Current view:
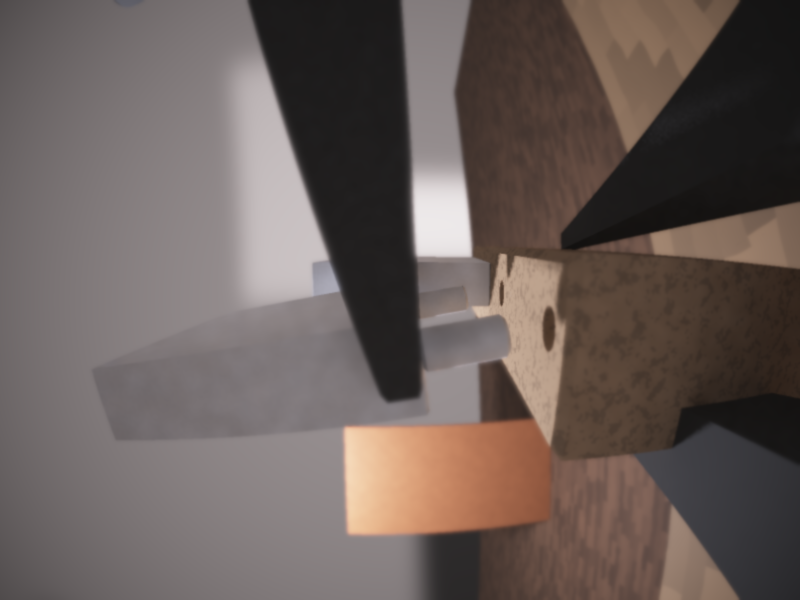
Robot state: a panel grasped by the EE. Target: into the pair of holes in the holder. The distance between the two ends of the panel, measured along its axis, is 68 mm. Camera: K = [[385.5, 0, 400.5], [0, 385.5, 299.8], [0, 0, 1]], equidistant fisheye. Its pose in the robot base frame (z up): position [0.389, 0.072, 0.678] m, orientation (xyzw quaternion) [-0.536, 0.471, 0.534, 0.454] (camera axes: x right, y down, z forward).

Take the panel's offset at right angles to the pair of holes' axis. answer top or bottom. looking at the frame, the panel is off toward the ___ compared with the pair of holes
bottom

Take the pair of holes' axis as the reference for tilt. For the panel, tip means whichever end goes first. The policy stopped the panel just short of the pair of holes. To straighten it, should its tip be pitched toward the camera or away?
Its tip should be pitched toward the camera.

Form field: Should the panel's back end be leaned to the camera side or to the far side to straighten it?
The back end should be leaned 2° to the far side.

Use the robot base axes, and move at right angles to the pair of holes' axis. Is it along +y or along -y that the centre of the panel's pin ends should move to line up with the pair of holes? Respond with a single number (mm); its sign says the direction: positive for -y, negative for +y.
1

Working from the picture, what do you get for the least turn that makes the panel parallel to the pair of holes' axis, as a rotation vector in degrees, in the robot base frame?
[-4, 10, -1]

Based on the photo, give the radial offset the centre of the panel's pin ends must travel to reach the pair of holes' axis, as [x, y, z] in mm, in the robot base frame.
[1.3, -0.9, 0.1]

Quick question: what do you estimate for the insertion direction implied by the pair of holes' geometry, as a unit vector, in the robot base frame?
[-0.01, -0.11, -0.99]

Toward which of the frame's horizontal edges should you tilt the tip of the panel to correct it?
Toward the bottom edge

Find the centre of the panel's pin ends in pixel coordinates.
(481, 311)

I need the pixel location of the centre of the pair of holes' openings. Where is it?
(519, 306)

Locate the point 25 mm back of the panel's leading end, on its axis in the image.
(358, 333)

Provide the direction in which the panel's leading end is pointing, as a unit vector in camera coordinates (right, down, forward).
[0.98, -0.17, -0.05]

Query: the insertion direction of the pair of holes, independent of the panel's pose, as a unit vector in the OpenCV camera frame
[1.00, 0.01, -0.09]

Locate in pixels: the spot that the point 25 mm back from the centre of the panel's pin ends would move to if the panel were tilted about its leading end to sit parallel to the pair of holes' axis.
(357, 309)

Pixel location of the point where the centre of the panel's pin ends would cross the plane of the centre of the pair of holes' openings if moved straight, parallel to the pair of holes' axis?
(517, 311)
